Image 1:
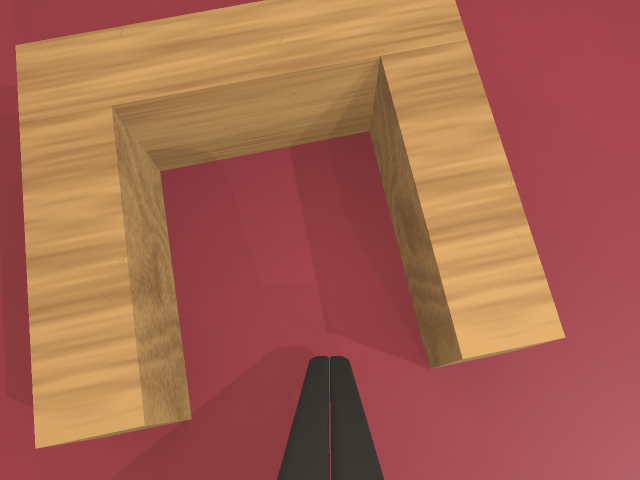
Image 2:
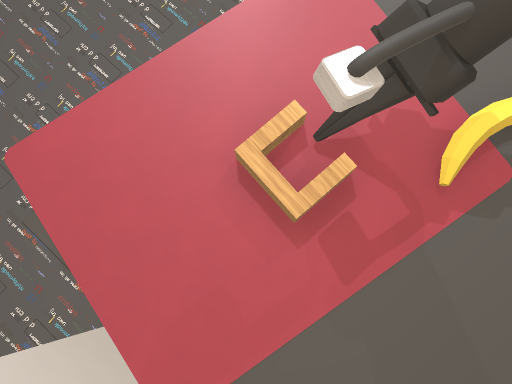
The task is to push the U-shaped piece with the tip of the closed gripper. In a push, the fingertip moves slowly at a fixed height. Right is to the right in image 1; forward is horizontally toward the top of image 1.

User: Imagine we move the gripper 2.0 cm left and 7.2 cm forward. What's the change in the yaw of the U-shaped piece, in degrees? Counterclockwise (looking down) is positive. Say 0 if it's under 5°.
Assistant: 0

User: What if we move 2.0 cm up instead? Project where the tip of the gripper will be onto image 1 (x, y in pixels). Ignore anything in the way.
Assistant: (329, 362)

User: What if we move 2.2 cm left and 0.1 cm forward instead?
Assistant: (232, 363)
